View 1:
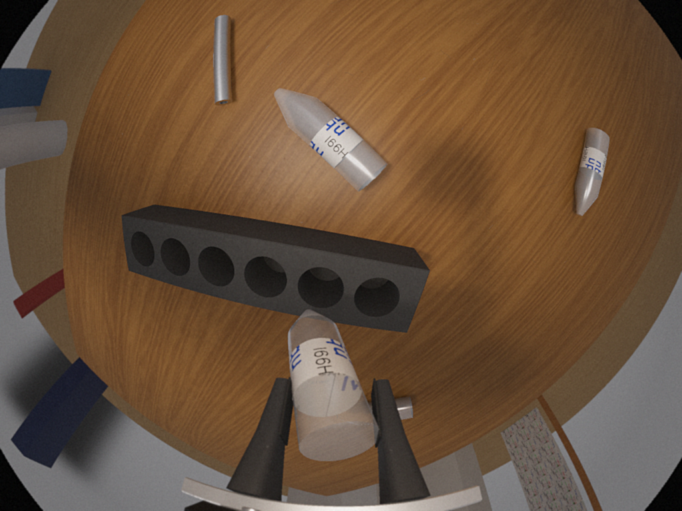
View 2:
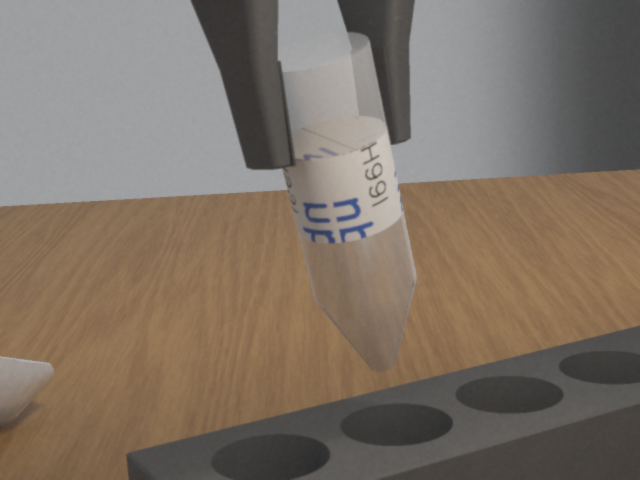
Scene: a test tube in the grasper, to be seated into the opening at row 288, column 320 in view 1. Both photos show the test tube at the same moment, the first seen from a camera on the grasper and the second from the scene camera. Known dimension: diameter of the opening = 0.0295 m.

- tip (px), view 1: (308, 314)
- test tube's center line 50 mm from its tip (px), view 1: (321, 369)
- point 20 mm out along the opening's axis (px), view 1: (316, 305)
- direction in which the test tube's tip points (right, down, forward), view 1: [-0.23, -0.30, 0.93]
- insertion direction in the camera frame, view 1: [0.03, -0.37, 0.93]
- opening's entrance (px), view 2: (396, 423)
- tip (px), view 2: (382, 364)
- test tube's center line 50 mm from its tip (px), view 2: (345, 198)
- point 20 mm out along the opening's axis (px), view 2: (393, 350)
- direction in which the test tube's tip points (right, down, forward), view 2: [0.21, 0.88, 0.42]
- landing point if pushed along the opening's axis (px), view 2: (384, 405)
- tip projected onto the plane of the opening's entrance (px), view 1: (311, 304)

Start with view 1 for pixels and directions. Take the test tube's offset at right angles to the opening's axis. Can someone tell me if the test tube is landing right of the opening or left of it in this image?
It's landing left of it.

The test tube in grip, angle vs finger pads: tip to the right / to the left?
left

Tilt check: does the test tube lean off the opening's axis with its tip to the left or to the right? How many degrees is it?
left, 13 deg

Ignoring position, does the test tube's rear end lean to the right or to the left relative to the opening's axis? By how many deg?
right, 13 deg

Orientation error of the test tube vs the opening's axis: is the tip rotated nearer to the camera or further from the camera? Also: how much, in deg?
further, 8 deg

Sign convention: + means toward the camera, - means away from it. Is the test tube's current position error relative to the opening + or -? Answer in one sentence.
The error is -.

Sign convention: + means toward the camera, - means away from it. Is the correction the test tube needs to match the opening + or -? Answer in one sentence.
The correction is +.

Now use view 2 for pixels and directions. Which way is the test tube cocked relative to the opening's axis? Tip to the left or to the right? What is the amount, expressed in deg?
right, 8 deg

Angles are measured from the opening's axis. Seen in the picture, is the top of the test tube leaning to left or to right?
left

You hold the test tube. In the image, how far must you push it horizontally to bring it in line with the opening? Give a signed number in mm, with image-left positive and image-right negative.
-3 mm
